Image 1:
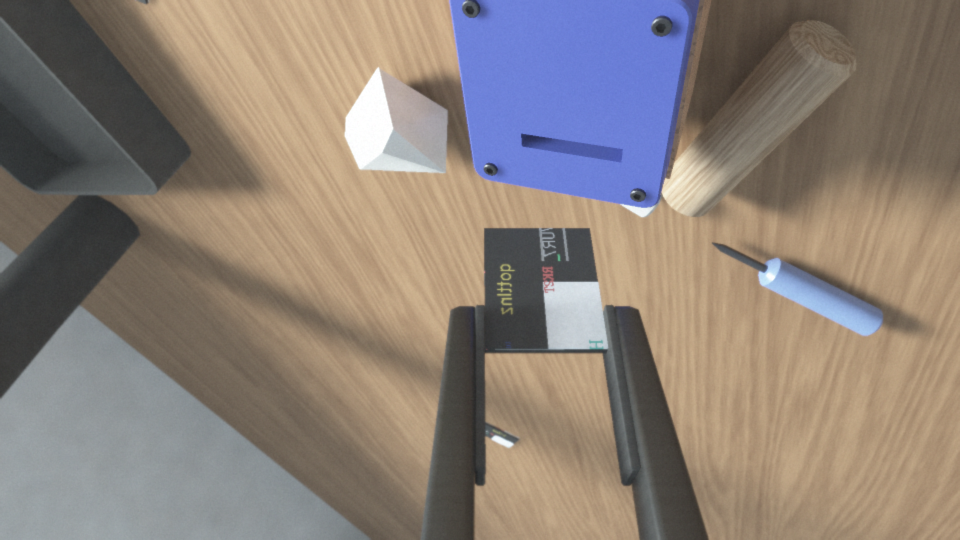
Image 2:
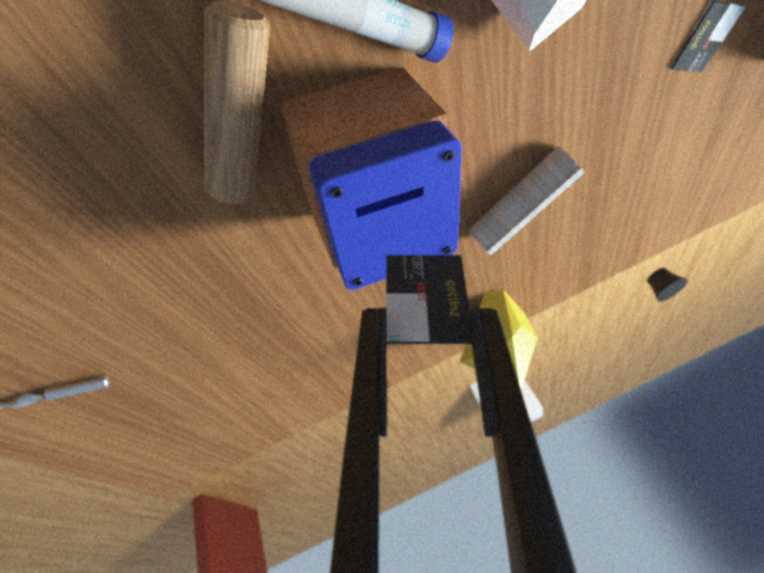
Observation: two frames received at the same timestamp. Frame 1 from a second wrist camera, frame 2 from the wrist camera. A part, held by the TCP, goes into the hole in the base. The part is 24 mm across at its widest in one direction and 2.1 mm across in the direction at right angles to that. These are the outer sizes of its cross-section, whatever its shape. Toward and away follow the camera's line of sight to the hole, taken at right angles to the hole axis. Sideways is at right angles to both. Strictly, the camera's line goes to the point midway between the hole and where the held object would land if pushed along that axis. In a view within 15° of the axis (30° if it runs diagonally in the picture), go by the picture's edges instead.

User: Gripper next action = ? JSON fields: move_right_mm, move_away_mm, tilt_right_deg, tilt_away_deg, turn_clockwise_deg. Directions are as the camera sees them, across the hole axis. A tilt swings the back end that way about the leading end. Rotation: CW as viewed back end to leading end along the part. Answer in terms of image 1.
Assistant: {"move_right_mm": 0.1, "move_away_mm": 0.2, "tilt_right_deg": -19, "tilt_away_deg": 7, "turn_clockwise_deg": -6}
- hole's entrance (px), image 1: (570, 147)
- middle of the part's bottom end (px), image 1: (536, 230)
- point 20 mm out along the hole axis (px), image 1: (548, 202)
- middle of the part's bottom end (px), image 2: (423, 256)
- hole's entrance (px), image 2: (390, 202)
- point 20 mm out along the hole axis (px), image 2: (412, 237)
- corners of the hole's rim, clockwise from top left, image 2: (355, 208), (423, 186), (424, 195), (357, 217)
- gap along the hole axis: 29 mm
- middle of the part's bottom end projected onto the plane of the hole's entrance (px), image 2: (390, 202)
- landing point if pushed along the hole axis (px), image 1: (570, 147)
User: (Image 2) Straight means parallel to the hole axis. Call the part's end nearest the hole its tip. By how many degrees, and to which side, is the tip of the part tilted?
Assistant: 20° to the right
